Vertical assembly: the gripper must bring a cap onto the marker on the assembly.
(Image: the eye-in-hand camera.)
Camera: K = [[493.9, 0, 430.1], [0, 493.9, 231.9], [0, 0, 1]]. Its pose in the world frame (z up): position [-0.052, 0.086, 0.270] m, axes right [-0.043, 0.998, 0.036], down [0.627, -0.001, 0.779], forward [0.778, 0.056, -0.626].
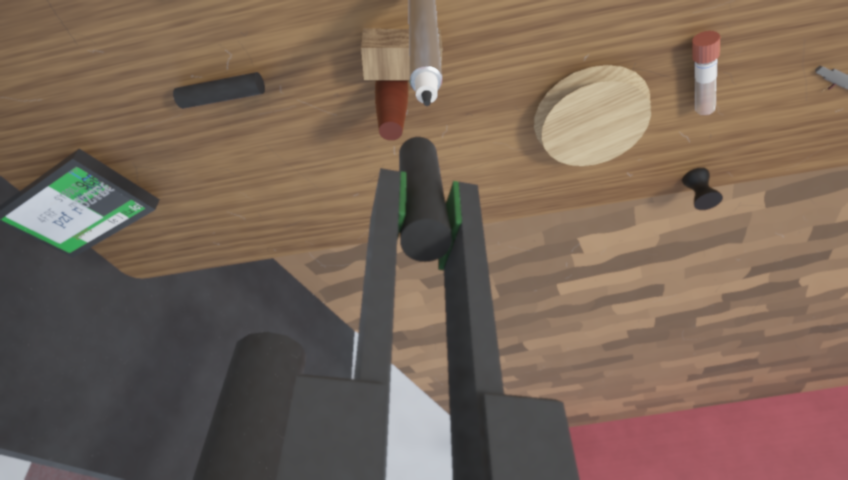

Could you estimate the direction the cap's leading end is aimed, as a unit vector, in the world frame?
[0.31, -0.01, -0.95]

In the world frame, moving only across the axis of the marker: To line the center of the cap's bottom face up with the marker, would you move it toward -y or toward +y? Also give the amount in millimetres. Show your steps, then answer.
Move to the right ≈ 4.0 mm, along [-0.06, 1.00, 0.00]
Move further from the camera ≈ 0.9 mm, along [1.00, 0.06, 0.00]
y: 4.0 × 1.0 + 0.9 × 0.06 = 4.1 mm
=> 4.1 mm +y

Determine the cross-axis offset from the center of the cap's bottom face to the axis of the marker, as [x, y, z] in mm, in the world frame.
[0.7, 4.1, 0.0]

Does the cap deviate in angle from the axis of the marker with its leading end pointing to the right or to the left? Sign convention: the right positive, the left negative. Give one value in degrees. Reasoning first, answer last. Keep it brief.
Leading end at [417, 154]
50 mm back along its center line: [425, 234]
If it were straight, that would be at [421, 276]
The difference has a component of 5.9 px to the right
At about 3.73 px/mm, that's 5.9 / 3.73 = 1.6 mm
Its tail end leans asin(1.6 / 50) = 2° that way, so its leading end points to the left
=> -2

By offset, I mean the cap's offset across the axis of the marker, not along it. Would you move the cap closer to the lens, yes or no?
No

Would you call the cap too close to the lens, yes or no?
Yes

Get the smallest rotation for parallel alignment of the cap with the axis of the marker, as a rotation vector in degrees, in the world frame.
[1, 18, 0]

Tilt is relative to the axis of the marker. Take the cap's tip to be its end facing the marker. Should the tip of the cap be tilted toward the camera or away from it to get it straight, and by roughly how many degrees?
Toward the camera, 18°

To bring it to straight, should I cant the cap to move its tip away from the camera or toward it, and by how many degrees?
Tip toward the camera, 18°

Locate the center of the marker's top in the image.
[427, 103]

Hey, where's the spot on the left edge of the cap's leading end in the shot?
[398, 155]

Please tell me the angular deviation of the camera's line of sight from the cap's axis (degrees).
24

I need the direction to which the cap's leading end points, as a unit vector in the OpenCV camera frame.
[-0.06, -0.54, 0.84]

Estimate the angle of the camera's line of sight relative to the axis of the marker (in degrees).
37

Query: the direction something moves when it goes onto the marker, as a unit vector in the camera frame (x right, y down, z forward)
[-0.04, -0.78, 0.63]

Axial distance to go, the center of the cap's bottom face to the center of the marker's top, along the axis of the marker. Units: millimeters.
29.2 mm

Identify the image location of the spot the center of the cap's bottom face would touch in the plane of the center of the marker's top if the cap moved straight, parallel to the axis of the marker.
[416, 101]
